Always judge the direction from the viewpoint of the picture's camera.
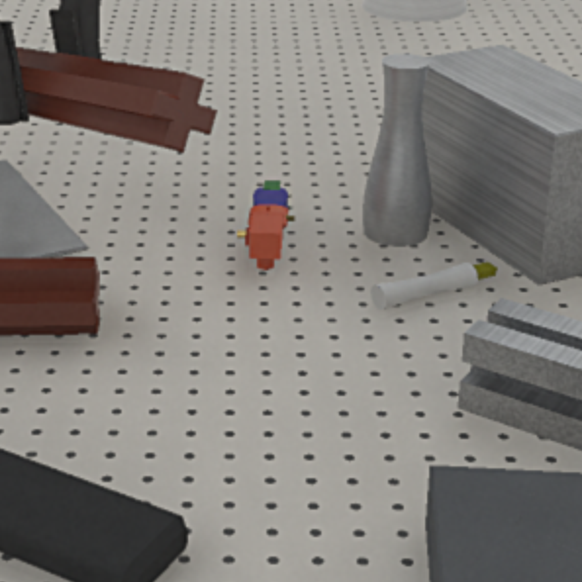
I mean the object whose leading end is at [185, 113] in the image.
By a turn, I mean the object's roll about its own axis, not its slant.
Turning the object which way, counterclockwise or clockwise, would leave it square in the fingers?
counterclockwise
